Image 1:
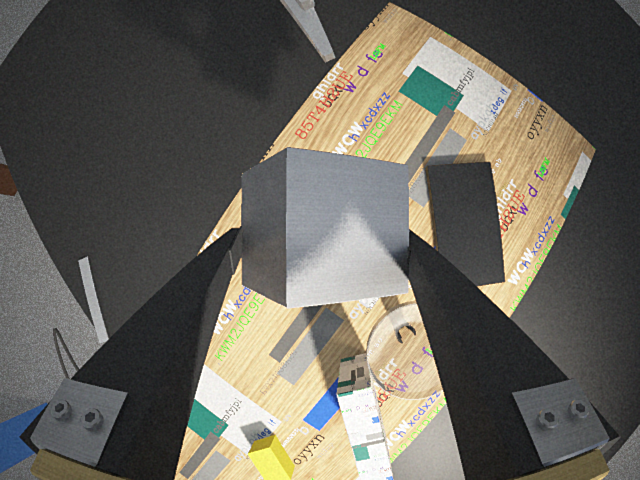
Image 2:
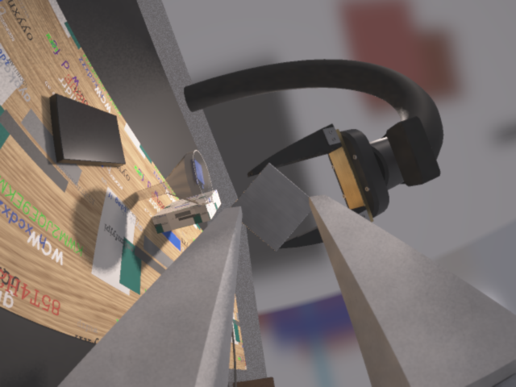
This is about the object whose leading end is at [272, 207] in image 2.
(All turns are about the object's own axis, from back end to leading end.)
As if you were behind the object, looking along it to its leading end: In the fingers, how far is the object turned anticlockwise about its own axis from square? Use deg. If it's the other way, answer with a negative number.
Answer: -29.0
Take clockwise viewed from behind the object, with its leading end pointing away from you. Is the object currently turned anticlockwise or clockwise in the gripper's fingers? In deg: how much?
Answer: 29.0° clockwise
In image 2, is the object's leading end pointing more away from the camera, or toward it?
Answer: toward
